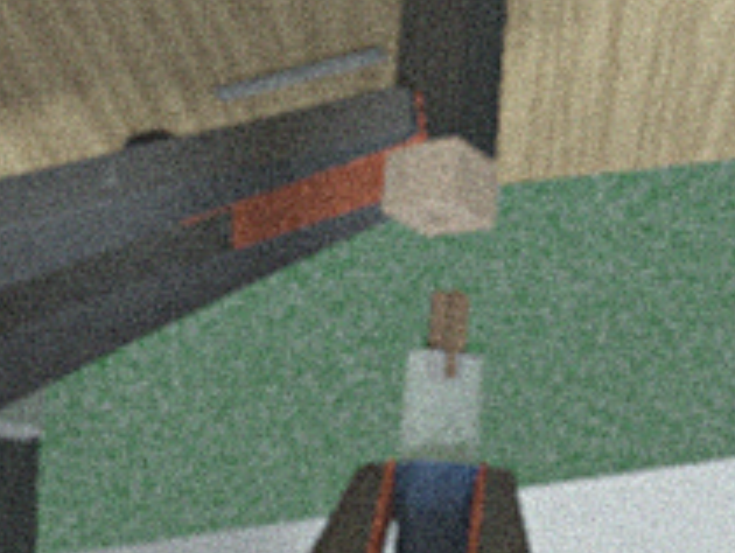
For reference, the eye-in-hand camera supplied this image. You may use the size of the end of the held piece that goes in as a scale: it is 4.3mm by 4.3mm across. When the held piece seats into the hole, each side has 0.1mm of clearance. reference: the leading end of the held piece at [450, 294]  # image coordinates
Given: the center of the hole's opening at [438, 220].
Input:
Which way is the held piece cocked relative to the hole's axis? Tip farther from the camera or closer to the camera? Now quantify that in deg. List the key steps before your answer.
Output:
If it were straight, the held piece would be seen about 75° from end-on
It's seen about 75° from end-on
Its back end leans 75 - 75 = 0°
Answer: 0°
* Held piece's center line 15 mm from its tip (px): [441, 421]
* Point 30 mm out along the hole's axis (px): [419, 470]
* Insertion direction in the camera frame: [0.02, -0.94, 0.33]
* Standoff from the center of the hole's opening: 9.8 mm
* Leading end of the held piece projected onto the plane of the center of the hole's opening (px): [456, 214]
